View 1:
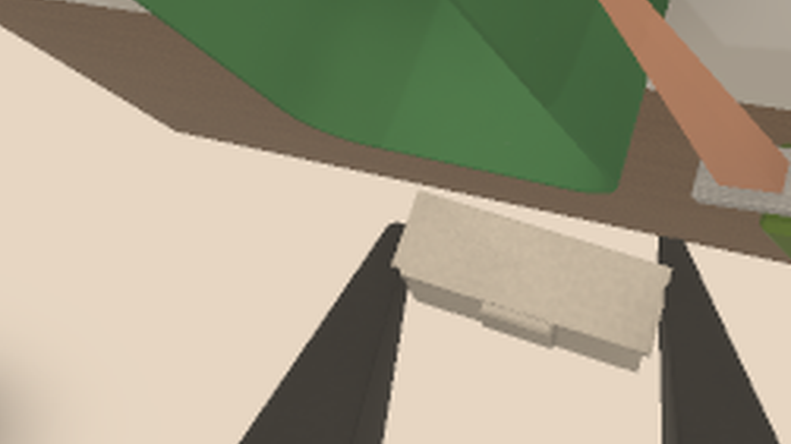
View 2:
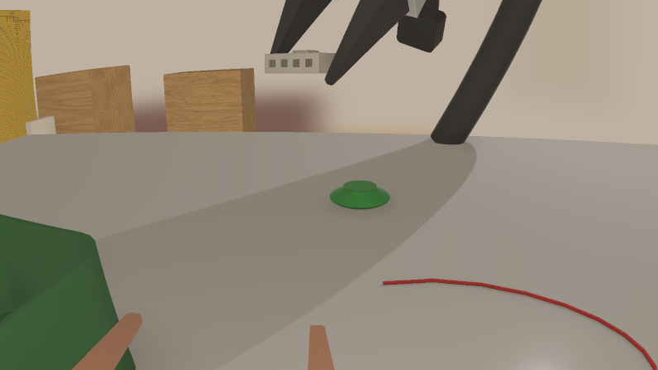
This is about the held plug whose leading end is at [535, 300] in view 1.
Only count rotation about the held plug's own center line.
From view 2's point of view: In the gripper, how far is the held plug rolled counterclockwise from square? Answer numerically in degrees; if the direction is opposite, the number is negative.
14

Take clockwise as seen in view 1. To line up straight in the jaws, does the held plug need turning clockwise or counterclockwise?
Counterclockwise

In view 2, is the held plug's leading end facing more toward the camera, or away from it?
Toward

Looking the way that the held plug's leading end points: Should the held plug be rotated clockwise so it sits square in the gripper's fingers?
No
